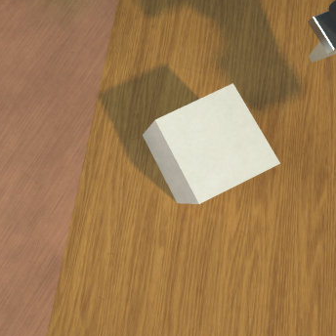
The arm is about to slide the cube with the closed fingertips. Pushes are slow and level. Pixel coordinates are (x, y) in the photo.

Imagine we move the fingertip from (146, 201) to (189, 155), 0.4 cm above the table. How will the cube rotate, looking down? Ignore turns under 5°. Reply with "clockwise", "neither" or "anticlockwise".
neither
